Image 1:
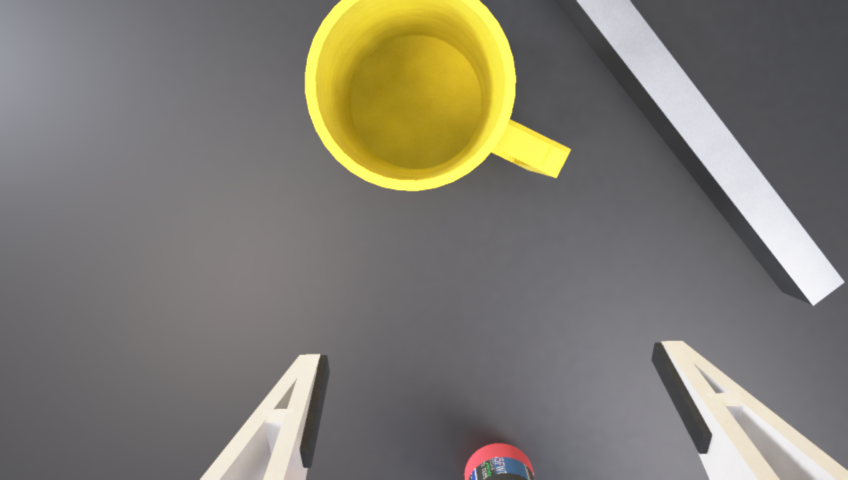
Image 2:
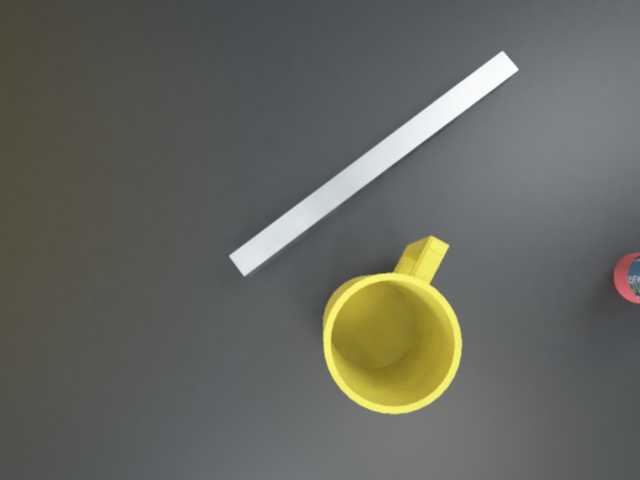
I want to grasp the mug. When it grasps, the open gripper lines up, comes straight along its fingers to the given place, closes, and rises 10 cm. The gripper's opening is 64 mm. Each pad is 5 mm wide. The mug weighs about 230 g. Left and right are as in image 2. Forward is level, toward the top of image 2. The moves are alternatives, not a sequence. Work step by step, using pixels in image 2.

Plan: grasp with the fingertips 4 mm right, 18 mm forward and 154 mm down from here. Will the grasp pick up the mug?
Open fingertips: (480, 328) and (478, 232)
Their height above the table: 52 mm
Way in: clear.
Between the pads: nothing. They close 29 mm to the side of it.
Answer: No

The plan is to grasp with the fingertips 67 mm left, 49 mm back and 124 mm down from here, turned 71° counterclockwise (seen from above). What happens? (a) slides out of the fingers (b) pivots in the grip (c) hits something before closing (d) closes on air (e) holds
Open fingertips: (329, 376) and (432, 414)
Their height above the table: 81 mm
Way in: a finger hits the mug at (327, 364).
Answer: c
